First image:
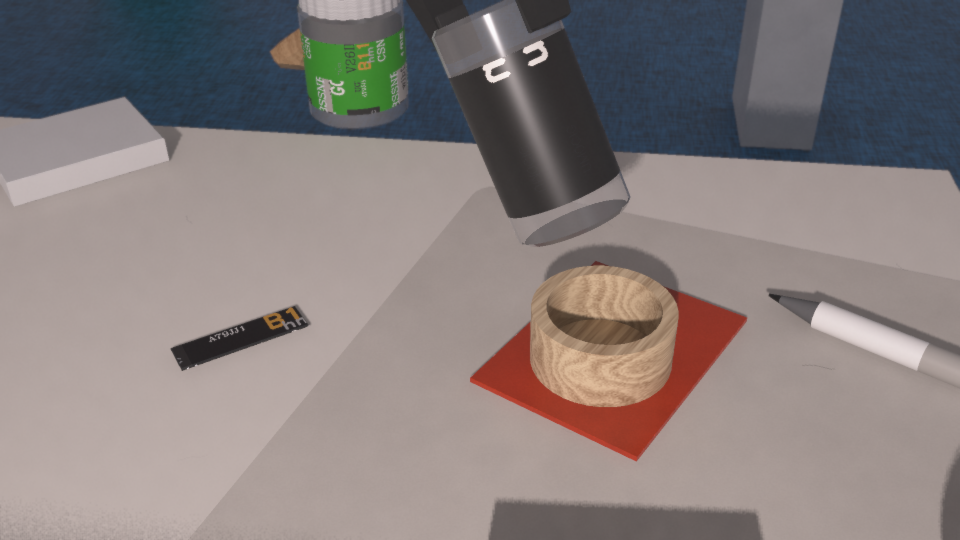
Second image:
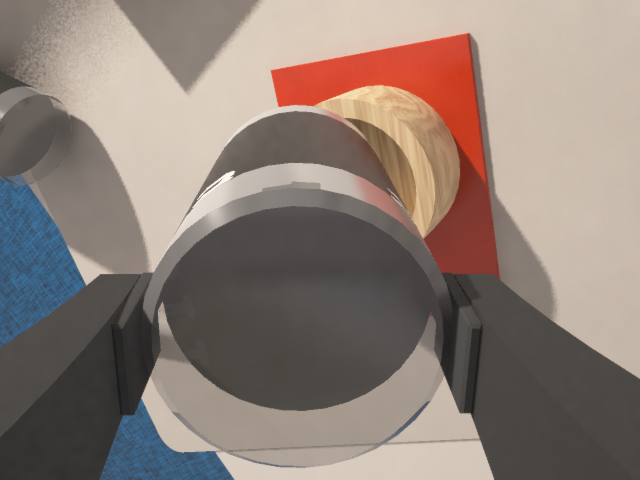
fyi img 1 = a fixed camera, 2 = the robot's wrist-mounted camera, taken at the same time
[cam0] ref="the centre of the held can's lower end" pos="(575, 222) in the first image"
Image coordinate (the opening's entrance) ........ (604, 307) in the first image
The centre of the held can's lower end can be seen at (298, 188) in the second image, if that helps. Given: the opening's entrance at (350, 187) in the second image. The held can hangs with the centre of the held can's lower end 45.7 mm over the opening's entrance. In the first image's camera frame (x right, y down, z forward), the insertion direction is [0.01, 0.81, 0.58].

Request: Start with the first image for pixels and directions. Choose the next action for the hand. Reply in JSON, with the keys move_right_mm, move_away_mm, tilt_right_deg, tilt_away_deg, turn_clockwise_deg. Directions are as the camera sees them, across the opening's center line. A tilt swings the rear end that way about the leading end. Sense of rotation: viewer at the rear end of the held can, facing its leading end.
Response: {"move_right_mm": 13.8, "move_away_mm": 7.0, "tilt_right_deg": 25, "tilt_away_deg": -17, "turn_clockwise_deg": 0}
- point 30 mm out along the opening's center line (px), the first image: (609, 248)
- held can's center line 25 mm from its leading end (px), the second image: (298, 216)
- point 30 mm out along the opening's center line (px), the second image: (308, 215)
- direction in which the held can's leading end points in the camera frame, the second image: [-0.02, -0.32, 0.95]
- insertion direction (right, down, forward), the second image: [0.48, -0.34, 0.81]
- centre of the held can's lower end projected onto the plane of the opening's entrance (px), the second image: (366, 149)
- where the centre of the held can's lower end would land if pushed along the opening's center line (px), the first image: (570, 315)
